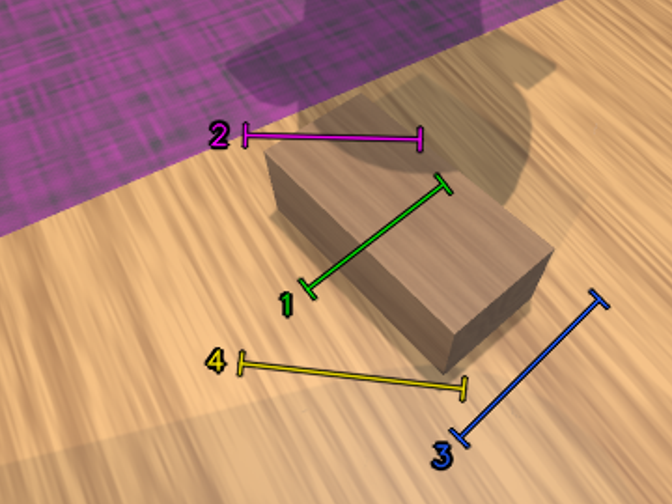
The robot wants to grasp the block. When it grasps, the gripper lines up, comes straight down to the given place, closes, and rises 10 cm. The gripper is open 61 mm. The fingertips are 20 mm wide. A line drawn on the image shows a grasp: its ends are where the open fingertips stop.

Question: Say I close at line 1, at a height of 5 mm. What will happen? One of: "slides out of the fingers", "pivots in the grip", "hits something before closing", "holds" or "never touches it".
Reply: holds
